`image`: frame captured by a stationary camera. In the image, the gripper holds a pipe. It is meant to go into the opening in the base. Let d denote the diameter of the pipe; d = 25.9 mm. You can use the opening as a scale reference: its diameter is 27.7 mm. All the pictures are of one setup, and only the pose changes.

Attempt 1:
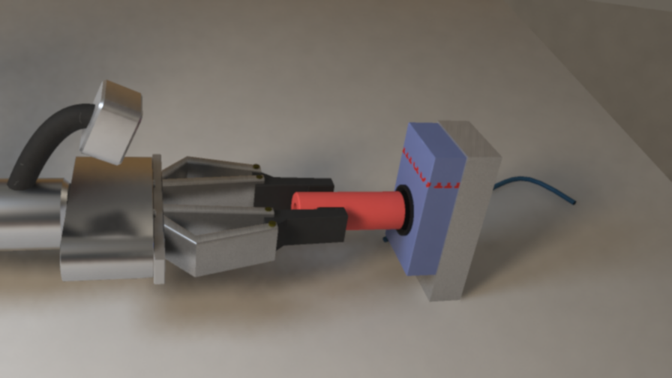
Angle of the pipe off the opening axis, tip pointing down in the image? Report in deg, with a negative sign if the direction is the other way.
0
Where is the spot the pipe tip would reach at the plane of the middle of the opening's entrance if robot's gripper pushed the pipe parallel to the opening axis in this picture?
[401, 210]

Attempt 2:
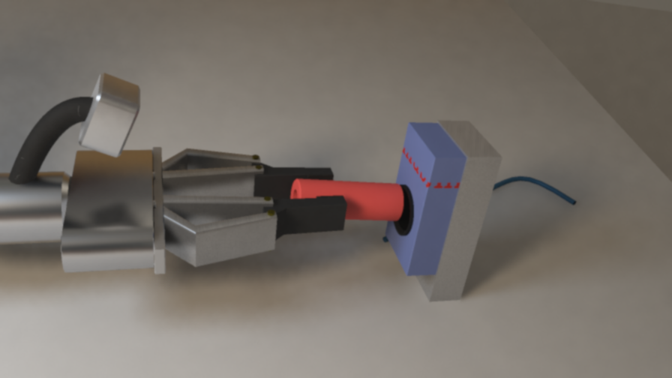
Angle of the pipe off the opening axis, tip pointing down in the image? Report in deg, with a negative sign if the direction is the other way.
3
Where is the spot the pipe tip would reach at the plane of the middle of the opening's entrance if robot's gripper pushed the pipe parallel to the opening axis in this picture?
[399, 202]

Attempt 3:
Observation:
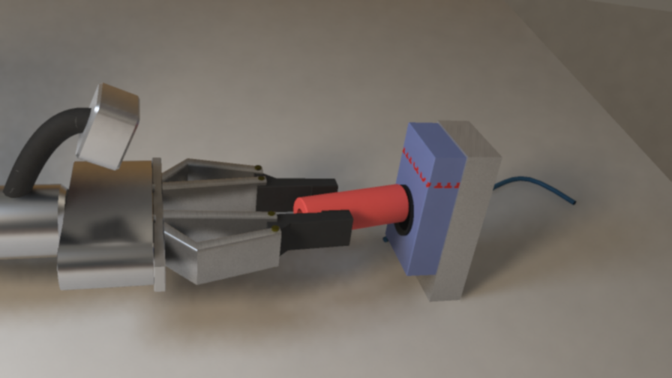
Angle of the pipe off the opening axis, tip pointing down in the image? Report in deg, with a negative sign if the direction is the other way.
-7
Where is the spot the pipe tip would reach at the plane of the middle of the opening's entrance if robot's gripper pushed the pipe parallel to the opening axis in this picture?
[403, 202]

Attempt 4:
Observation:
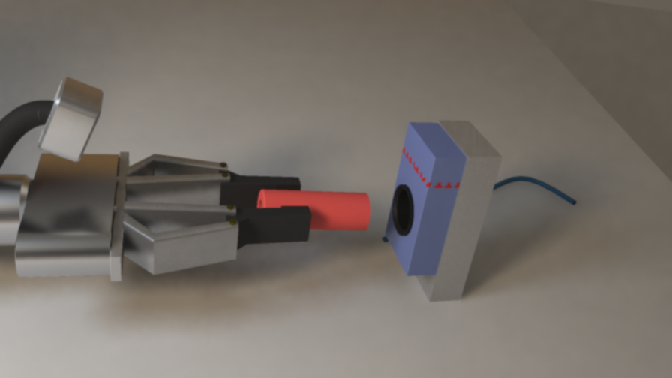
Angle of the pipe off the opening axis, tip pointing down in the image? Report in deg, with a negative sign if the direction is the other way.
2
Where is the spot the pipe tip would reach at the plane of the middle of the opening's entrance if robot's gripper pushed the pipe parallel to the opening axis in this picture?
[398, 211]

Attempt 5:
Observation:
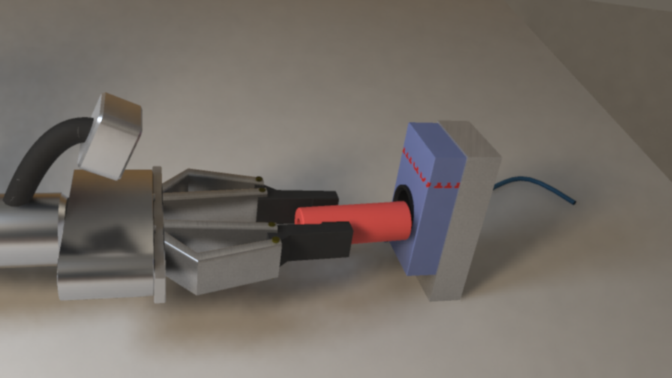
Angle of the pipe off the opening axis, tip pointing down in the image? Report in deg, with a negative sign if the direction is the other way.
-3
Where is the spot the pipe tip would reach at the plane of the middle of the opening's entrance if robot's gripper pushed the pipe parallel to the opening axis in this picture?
[407, 220]

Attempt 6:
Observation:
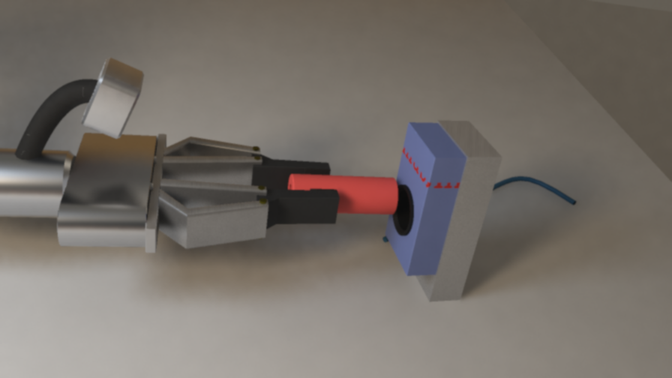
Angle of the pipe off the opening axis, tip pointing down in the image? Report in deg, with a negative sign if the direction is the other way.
2
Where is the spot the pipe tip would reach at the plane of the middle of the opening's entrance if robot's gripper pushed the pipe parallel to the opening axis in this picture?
[396, 195]

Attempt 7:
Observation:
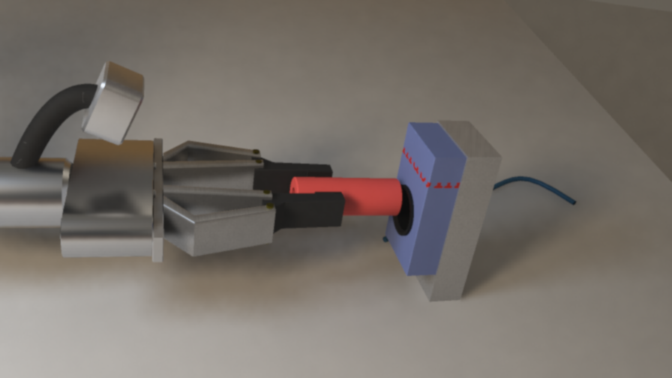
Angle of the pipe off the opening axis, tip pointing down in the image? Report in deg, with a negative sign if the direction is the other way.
1
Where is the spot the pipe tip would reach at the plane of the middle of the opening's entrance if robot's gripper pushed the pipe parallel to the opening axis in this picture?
[398, 196]
